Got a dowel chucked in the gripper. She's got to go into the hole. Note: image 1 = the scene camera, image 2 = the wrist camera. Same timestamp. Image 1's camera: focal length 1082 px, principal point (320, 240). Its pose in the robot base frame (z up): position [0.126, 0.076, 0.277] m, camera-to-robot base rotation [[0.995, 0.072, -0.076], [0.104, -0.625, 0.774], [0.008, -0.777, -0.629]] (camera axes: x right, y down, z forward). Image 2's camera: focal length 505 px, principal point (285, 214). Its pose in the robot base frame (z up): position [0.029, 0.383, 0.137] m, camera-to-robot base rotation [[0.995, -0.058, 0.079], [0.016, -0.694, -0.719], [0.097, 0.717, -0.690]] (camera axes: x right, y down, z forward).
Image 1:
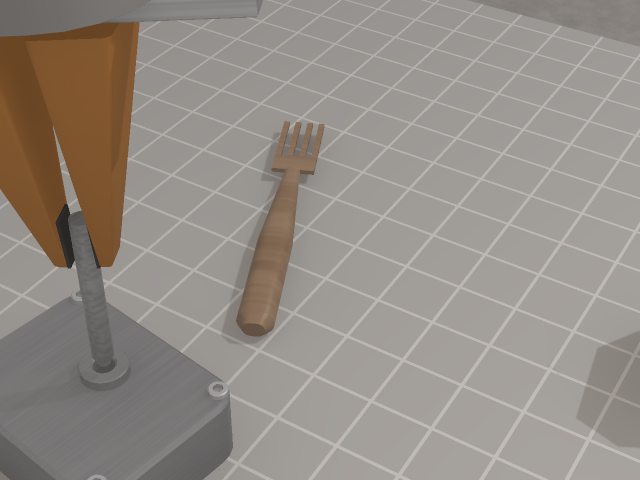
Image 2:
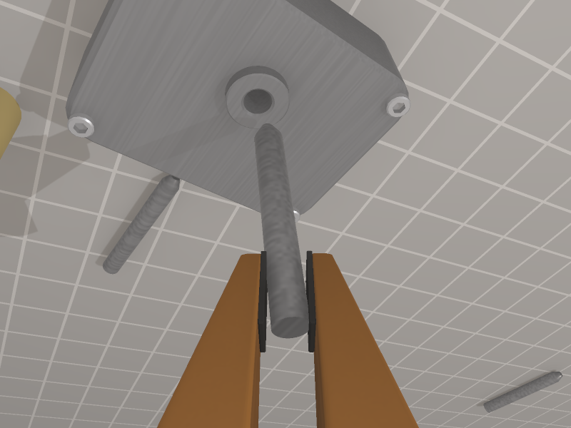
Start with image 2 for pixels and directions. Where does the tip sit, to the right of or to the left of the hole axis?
Right
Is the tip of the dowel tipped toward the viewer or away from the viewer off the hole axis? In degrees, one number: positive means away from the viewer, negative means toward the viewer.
0
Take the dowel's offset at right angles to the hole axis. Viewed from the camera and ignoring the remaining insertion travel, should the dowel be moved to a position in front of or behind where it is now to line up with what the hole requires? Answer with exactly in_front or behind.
in_front
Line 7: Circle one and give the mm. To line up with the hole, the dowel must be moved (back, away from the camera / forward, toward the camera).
Forward, toward the camera, 4 mm
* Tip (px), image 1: (104, 363)
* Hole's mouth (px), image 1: (103, 363)
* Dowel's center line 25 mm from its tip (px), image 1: (94, 304)
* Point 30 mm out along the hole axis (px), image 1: (92, 293)
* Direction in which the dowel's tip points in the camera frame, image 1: [-0.01, 0.78, 0.63]
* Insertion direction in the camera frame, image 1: [-0.01, 0.78, 0.63]
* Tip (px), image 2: (267, 128)
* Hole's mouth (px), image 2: (257, 103)
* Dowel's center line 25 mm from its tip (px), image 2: (275, 197)
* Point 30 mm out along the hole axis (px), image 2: (266, 183)
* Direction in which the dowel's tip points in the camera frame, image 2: [-0.10, -0.72, 0.69]
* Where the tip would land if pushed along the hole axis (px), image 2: (265, 117)
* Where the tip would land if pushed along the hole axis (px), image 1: (106, 374)
